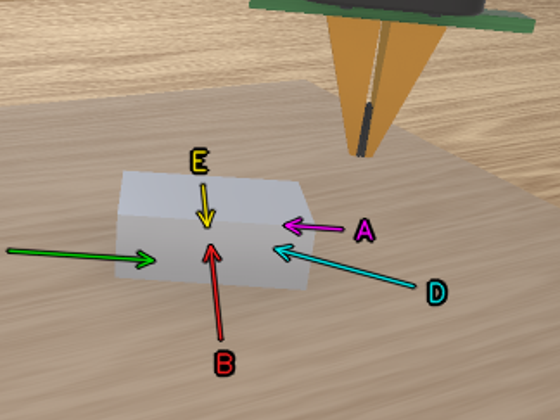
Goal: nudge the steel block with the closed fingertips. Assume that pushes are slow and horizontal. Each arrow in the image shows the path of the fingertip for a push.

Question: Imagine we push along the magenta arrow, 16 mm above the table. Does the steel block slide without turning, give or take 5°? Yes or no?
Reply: Yes
